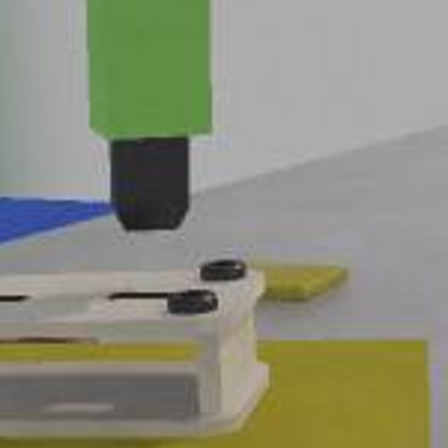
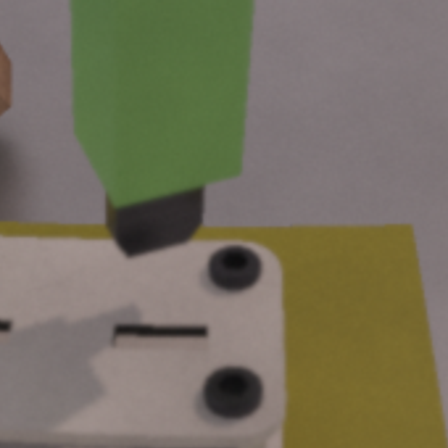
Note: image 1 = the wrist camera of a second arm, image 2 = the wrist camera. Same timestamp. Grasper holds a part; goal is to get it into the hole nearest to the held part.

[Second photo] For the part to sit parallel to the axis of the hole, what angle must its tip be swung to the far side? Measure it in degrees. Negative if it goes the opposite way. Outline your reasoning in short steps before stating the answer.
If it were straight, the part would be seen about 47° from end-on
It's seen about 46° from end-on
Its upper end leans 47 - 46 = 1° to the near side, so its tip points to the far side
Answer: -1

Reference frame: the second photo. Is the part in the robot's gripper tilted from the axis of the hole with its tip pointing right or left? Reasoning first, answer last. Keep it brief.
Tip at [154, 244]
30 mm back along its center line: [158, 21]
If it were straight, that would be at [140, 19]
The difference has a component of 17.9 px right
At about 10.21 px/mm, that's 17.9 / 10.21 = 1.8 mm
Its upper end leans asin(1.8 / 30) = 3° that way, so its tip points left
Answer: left

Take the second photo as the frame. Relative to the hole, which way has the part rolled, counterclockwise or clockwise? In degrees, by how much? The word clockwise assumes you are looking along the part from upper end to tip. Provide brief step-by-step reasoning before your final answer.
Across its tip, its midline runs from [124, 251] to [183, 236]
Matched to the hole, that would run from [122, 242] to [186, 245]
So it's rolled about 26° counterclockwise
Answer: counterclockwise, 26 degrees

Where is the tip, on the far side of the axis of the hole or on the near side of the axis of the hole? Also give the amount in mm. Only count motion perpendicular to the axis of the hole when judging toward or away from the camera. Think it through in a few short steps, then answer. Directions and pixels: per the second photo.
The second photo: tip at [154, 244], hole at [160, 337]
The first photo: tip at [150, 229], hole at [147, 295]
Let g be the gap along the axis, d the offset away from the second photo's camera, and s the offset to the right in the second photo
s ≈ 0.0 mm
In the second photo it looks 10.6 mm out along the axis: 0.68 g + 0.74 d = 10.6
In the first photo it looks 9.0 mm out along the axis: 0.98 g + 0.2 d - 0.03 s = 9.0
Solving: g = 7.7 mm, d = 7.2 mm
Answer: far side, 7.2 mm

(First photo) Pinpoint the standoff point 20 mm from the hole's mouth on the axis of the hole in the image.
[135, 144]

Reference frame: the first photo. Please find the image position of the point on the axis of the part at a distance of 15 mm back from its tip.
[148, 117]

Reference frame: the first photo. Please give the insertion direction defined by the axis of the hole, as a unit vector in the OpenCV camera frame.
[0.08, 0.95, 0.29]

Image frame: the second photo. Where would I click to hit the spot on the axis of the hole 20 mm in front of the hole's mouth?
[151, 204]

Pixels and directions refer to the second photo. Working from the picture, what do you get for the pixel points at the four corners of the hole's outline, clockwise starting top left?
[114, 323], [208, 325], [207, 350], [111, 348]

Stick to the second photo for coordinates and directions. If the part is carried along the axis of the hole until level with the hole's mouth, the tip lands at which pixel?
[157, 291]

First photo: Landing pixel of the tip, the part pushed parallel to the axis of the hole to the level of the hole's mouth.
[154, 284]

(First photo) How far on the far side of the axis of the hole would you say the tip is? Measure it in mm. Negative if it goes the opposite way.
7.3

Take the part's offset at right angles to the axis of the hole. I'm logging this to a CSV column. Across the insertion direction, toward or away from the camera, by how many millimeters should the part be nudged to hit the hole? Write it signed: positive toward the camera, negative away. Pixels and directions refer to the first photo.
7.3

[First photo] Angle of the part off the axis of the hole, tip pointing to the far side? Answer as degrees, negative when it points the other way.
2

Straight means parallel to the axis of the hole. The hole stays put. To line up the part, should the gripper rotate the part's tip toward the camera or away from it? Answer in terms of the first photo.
Rotate the tip 2° toward the camera.
